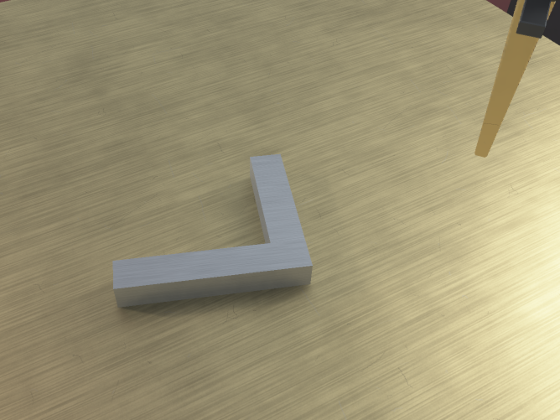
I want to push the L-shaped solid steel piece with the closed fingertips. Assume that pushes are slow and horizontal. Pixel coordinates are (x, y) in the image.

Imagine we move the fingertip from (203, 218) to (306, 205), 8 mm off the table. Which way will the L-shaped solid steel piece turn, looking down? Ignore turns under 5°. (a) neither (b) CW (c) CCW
b
